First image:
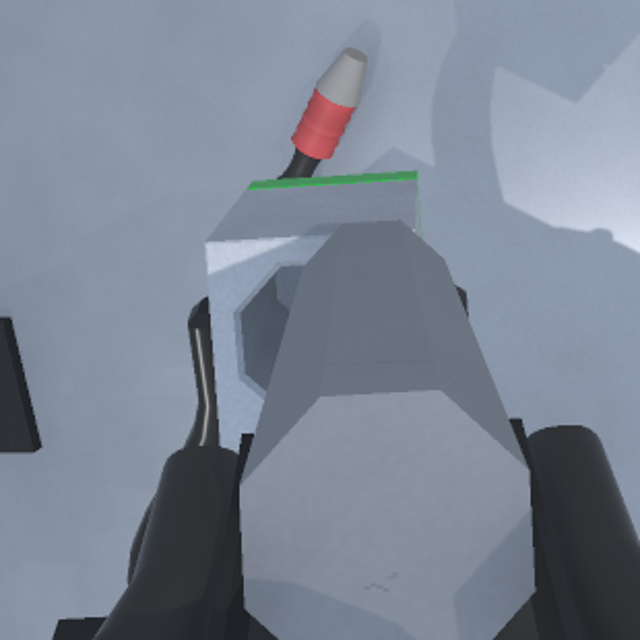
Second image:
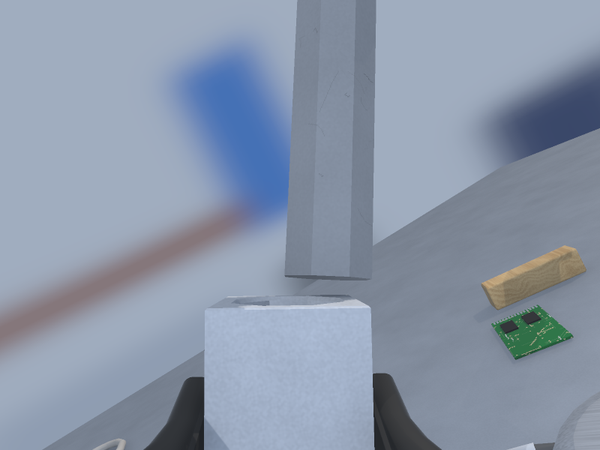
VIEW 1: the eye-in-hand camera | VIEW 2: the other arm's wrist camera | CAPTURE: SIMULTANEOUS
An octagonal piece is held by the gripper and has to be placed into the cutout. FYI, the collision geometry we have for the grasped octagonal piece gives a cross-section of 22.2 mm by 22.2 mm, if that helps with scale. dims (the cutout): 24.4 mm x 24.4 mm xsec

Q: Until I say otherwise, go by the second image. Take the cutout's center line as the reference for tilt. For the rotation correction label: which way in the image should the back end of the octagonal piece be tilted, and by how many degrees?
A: Left, 3°

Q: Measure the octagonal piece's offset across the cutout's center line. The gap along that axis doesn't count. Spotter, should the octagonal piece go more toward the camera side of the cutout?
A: Yes

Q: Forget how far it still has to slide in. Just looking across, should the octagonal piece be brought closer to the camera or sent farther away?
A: closer

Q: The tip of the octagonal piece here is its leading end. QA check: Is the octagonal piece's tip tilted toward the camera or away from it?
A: The tip is tilted 5° toward the camera.

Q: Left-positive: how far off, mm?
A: -9.9 mm

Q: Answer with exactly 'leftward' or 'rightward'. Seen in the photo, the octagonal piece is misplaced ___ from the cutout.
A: rightward

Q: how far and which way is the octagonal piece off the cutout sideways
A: 9.9 mm right
